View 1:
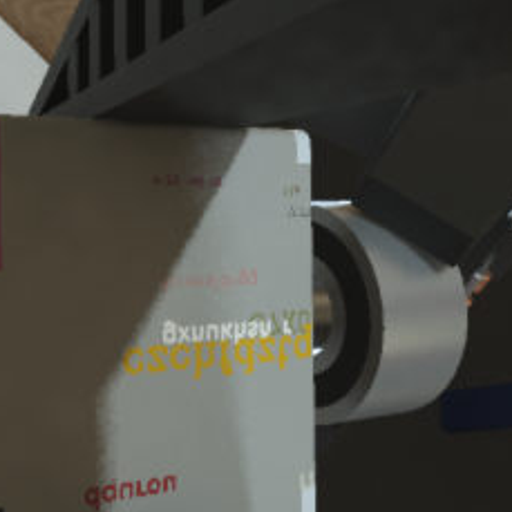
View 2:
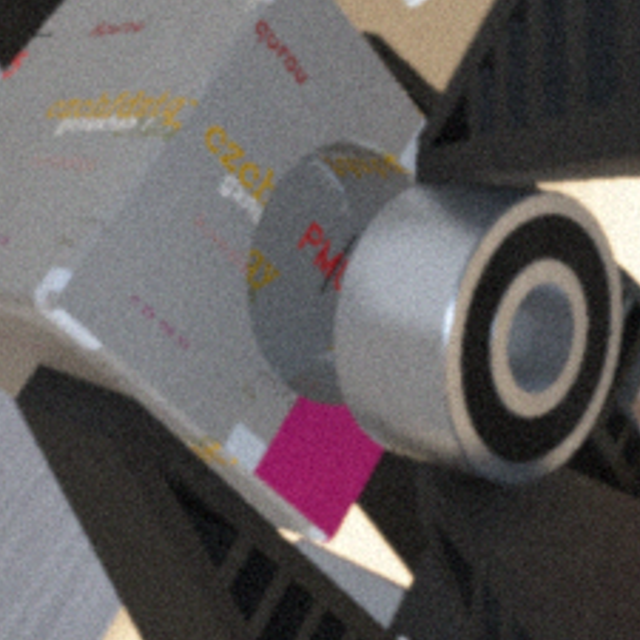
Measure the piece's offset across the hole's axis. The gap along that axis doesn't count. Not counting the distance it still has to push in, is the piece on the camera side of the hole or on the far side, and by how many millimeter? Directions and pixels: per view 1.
On the camera side, 2.6 mm.

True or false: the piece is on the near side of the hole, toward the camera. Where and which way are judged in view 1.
True

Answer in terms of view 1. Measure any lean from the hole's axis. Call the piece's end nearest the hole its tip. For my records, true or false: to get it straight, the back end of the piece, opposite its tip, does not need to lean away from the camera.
False

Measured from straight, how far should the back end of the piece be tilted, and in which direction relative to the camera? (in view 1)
3°, away from the camera

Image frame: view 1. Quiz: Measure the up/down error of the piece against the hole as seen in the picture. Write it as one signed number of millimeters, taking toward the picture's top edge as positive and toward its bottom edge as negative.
+2.9 mm

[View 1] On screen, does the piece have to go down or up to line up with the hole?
Down

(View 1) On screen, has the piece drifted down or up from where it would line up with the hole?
Up
